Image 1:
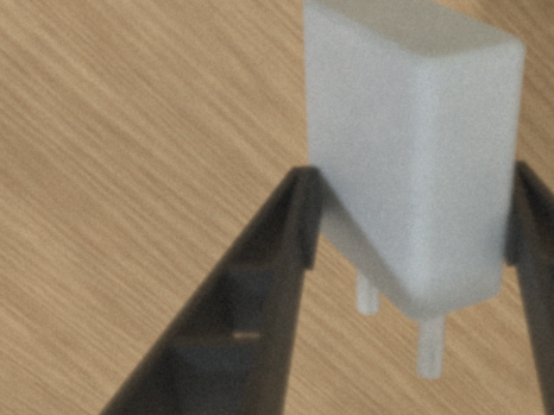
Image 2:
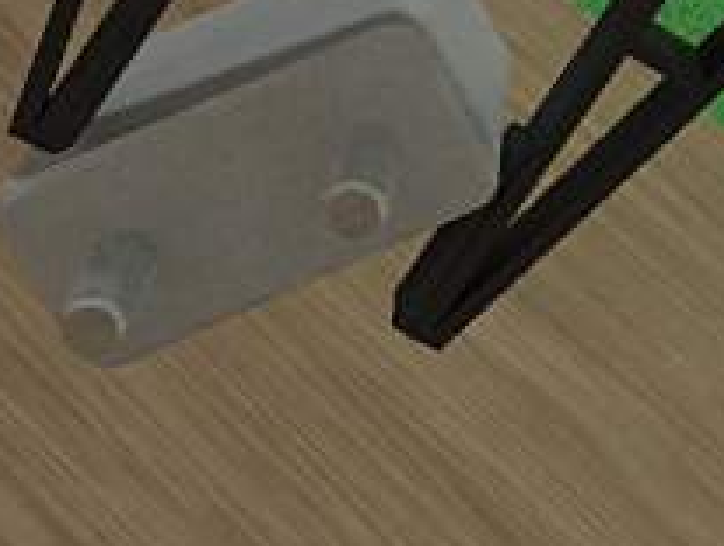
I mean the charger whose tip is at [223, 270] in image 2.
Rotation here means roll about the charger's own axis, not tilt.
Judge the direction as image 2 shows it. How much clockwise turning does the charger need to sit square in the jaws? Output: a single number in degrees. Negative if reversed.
-31
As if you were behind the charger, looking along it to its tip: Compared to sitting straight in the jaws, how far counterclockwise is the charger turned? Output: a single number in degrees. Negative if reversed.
31
